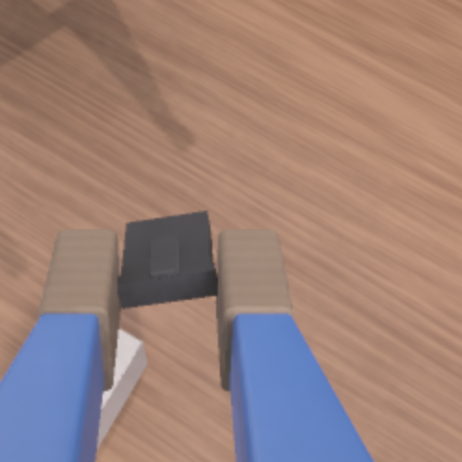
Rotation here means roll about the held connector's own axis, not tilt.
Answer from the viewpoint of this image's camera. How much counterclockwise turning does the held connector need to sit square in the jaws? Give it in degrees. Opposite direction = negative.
-10.3

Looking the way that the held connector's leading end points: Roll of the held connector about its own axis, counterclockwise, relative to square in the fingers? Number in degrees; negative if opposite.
10.3

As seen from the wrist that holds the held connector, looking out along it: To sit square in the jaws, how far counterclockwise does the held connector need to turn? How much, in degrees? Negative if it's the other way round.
-10.3

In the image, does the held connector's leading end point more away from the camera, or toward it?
Away

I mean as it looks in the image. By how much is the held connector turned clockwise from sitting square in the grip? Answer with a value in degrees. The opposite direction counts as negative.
-10.3
